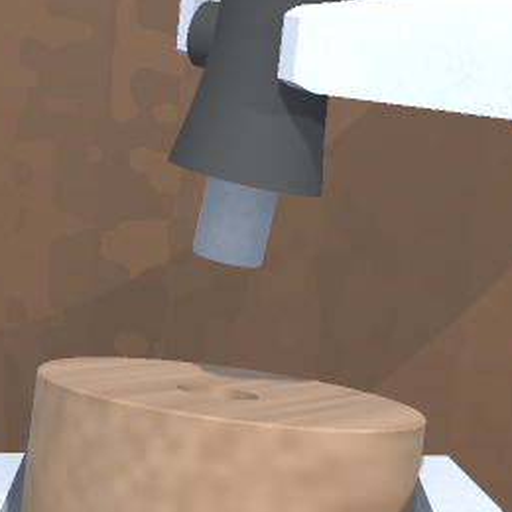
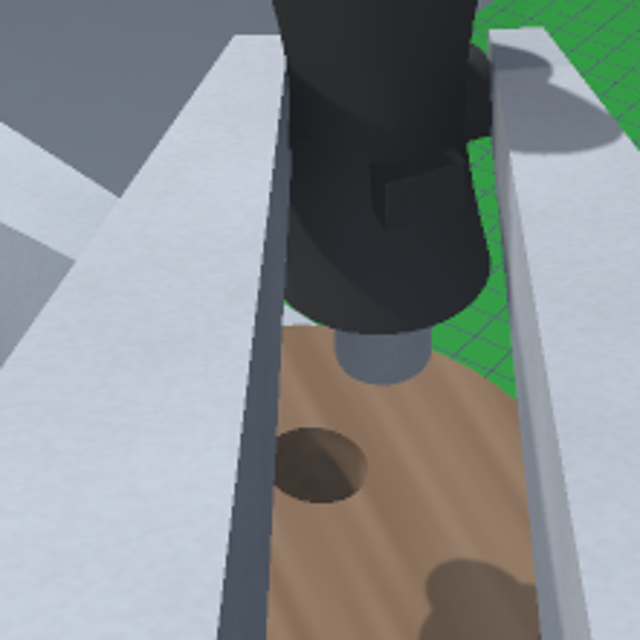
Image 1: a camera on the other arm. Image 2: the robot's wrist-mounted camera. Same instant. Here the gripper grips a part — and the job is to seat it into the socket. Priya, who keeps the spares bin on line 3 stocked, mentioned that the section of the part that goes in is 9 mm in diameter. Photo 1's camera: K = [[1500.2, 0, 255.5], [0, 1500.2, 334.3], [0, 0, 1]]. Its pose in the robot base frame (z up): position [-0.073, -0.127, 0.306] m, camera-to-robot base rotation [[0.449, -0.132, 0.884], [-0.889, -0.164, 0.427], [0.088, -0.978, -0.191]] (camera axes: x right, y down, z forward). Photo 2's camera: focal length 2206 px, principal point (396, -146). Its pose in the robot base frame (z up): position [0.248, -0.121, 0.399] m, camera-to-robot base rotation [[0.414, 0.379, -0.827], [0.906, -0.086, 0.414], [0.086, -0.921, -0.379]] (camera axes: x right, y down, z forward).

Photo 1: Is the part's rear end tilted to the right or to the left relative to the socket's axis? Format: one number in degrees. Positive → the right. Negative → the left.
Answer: 5
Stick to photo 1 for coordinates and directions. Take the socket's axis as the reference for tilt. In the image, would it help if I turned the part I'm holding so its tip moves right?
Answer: Yes
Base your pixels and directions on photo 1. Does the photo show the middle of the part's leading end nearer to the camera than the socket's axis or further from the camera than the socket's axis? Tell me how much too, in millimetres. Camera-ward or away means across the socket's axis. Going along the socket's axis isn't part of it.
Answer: 4.9 mm further
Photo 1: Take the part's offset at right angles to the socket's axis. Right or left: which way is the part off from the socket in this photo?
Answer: It's off to the left.
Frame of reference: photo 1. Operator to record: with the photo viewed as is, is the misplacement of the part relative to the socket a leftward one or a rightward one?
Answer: Leftward
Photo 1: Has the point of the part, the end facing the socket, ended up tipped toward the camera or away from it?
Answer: Away from it
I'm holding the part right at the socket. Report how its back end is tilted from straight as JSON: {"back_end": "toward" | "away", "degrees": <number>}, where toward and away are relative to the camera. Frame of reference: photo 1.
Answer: {"back_end": "toward", "degrees": 7}
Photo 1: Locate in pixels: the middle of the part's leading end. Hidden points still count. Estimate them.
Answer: (226, 258)
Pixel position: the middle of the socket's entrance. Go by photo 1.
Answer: (217, 392)
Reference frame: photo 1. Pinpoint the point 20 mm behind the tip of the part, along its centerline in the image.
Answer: (261, 103)
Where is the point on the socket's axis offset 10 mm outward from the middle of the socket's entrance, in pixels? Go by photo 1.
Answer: (228, 312)
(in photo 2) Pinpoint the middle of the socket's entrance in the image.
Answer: (316, 464)
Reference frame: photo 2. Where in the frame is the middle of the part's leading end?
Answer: (383, 353)
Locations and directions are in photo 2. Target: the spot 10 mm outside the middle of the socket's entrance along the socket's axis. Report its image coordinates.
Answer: (328, 385)
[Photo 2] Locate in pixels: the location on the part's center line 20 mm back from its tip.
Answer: (379, 178)
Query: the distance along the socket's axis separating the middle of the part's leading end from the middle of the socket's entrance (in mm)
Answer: 16.5
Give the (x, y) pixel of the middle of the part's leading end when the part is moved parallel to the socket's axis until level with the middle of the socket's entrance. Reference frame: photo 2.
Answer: (361, 485)
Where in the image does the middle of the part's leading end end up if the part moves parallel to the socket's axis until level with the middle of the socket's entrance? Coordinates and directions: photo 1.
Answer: (209, 385)
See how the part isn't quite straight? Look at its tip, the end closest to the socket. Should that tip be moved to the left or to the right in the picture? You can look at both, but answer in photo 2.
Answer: Left
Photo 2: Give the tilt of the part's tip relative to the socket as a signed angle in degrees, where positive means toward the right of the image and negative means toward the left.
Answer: +8°
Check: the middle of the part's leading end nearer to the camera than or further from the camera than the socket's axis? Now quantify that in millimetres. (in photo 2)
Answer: 1.8 mm nearer
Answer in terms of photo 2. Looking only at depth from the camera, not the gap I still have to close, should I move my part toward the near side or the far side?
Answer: Toward the far side.
